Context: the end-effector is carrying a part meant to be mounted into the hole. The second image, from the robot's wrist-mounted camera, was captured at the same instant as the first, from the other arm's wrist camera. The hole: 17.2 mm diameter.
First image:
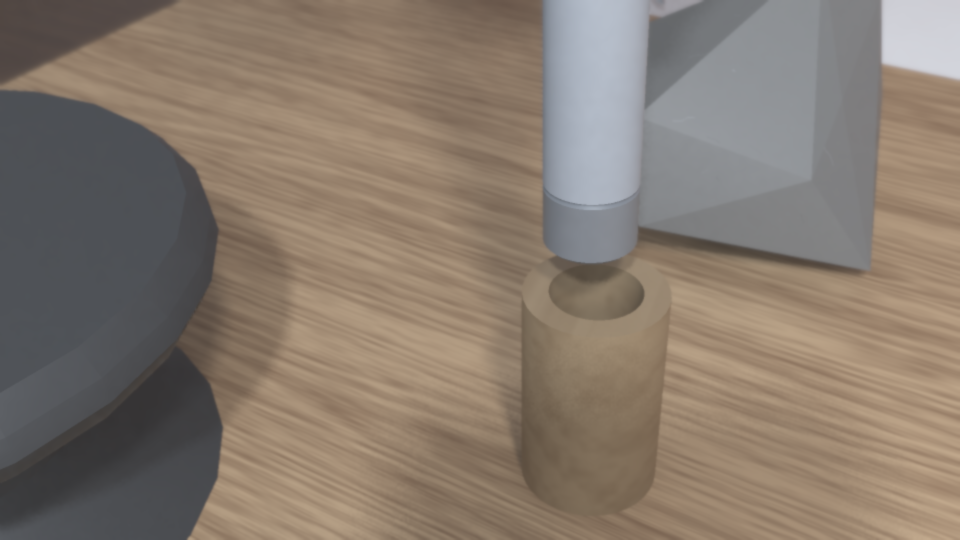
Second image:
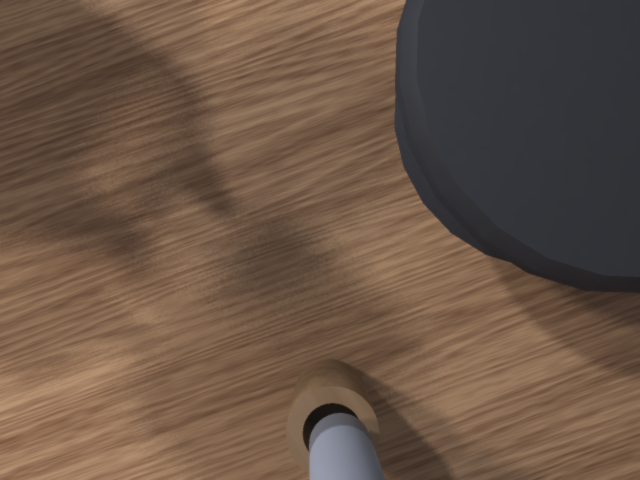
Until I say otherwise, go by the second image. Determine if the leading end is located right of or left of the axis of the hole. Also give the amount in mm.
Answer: Right, 1.8 mm

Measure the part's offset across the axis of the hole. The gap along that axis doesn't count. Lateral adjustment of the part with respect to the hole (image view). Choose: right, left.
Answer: Left
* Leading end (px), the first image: (589, 242)
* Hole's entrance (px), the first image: (596, 291)
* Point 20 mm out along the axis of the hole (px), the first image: (601, 196)
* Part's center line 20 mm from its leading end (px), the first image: (592, 139)
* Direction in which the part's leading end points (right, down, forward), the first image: [0.03, 0.83, 0.55]
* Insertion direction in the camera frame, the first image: [0.02, 0.82, 0.57]
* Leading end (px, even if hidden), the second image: (339, 442)
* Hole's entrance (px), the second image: (332, 433)
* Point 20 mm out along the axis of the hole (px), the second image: (334, 458)
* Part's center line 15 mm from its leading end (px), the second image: (343, 463)
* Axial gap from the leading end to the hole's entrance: 9.9 mm
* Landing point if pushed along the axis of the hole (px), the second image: (338, 431)
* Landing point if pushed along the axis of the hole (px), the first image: (587, 287)

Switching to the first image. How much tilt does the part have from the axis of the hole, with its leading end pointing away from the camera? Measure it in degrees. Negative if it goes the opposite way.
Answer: -1
